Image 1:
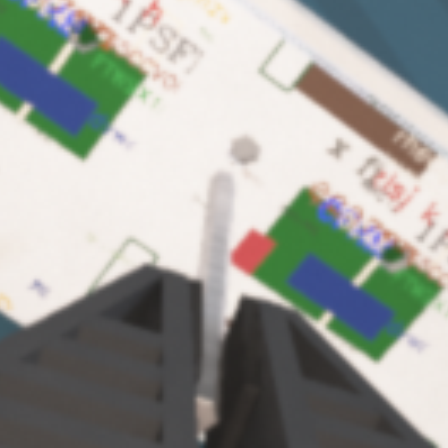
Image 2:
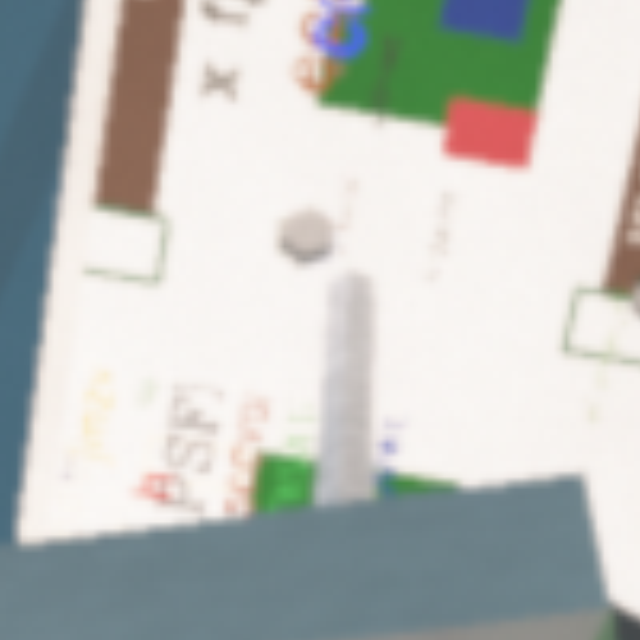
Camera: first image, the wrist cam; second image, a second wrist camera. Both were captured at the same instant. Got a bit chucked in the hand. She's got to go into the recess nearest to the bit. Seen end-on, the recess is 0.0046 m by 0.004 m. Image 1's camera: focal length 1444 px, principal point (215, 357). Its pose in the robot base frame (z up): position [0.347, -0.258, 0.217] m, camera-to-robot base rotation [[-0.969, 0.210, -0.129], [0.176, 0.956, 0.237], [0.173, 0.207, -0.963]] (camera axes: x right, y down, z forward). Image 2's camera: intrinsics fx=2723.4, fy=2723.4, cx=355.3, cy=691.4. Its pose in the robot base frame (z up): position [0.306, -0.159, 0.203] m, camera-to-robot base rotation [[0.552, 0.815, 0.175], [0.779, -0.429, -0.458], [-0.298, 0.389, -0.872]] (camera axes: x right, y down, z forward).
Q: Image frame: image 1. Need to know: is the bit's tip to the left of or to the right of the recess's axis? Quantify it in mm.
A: 3.0 mm left

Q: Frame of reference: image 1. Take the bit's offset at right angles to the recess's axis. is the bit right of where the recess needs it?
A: no

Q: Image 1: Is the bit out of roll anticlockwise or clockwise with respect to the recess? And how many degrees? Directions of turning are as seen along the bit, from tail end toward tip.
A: Can't tell exactly from this view: somewhere between 14 degrees anticlockwise and 43 degrees anticlockwise. I'd look again from closer, or from another side.

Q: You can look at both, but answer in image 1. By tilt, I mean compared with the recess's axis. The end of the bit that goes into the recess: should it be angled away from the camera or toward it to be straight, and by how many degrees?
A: Toward the camera, 2°

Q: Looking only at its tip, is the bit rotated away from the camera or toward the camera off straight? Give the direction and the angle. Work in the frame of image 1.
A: Away from the camera, 2°

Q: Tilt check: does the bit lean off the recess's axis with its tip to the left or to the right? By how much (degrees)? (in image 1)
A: 2 degrees right

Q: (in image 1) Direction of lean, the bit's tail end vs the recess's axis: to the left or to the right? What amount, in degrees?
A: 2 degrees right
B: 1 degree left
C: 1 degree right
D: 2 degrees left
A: D

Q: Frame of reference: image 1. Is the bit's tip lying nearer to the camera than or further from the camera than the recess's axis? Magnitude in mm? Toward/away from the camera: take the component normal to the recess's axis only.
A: 2.0 mm further

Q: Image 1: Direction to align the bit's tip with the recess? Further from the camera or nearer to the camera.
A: nearer
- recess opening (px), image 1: (244, 151)
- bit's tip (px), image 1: (222, 181)
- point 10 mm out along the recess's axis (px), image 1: (245, 175)
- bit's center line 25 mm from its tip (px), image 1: (215, 246)
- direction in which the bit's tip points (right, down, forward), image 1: [0.04, -0.42, 0.91]
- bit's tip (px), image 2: (352, 292)
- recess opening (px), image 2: (308, 238)
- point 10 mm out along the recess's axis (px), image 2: (305, 283)
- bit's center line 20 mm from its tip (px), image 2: (347, 405)
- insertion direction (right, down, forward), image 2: [0.00, -0.46, 0.89]
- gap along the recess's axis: 6.8 mm
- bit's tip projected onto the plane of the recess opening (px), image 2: (352, 261)
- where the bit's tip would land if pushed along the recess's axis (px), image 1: (222, 165)
